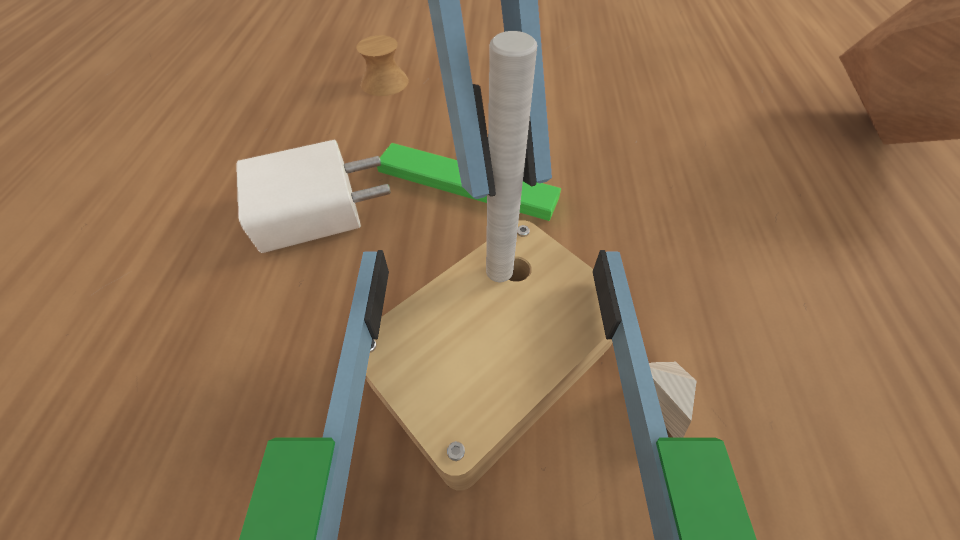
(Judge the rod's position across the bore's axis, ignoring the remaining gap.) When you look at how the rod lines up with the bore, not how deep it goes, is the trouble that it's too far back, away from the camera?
No
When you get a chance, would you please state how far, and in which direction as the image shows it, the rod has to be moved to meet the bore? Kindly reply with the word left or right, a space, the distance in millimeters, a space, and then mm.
right 5.2 mm
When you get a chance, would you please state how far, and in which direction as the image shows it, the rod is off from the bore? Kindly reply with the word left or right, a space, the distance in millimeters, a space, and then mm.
left 5.2 mm
